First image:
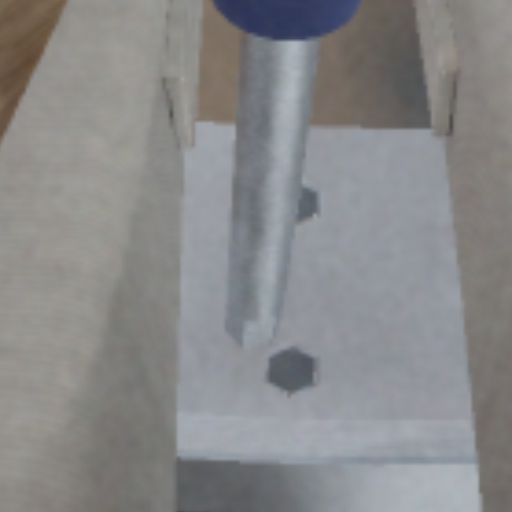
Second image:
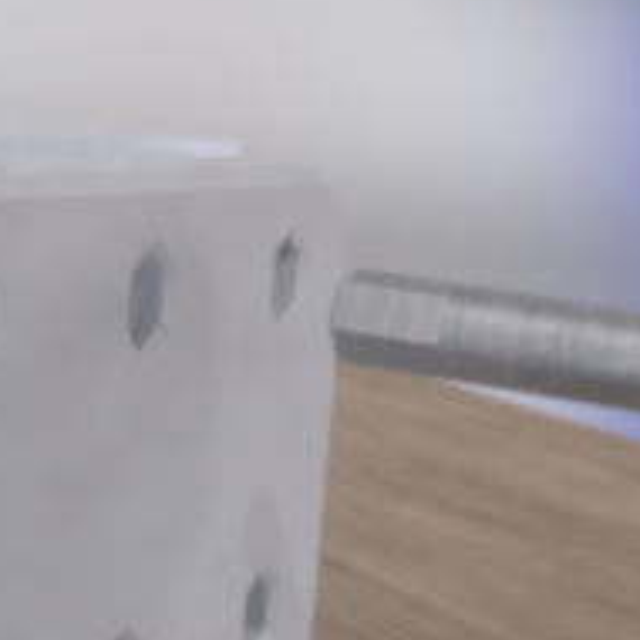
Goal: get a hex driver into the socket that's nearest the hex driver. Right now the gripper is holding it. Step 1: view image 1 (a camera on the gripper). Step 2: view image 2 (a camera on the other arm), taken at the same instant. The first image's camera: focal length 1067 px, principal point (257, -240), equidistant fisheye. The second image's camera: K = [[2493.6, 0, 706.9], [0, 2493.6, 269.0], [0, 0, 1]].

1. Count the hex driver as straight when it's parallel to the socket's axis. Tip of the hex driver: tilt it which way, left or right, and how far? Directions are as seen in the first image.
2° to the right
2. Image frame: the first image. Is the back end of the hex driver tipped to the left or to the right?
right
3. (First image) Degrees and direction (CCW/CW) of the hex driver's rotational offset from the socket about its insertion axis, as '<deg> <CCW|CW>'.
18 CW
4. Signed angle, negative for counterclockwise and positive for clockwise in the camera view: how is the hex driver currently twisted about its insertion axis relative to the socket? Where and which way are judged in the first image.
18°
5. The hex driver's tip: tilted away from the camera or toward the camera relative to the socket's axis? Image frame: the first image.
Toward
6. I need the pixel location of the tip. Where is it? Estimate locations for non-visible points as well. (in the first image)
(252, 328)
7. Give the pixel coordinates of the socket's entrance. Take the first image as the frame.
(291, 367)
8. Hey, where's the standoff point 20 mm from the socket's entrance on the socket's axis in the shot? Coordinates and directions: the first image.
(296, 315)
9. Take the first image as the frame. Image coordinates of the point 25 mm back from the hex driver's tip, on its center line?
(261, 242)
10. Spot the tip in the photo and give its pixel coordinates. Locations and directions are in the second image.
(345, 313)
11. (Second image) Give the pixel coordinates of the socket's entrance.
(152, 299)
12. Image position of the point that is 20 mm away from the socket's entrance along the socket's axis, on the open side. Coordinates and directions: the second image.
(377, 326)
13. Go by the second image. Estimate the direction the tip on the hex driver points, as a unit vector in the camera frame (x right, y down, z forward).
[-0.96, -0.15, 0.22]
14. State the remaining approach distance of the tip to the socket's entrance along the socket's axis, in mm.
15 mm
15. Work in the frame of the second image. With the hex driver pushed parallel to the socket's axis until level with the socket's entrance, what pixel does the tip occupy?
(182, 294)
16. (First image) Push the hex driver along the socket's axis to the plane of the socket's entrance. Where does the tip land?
(252, 366)
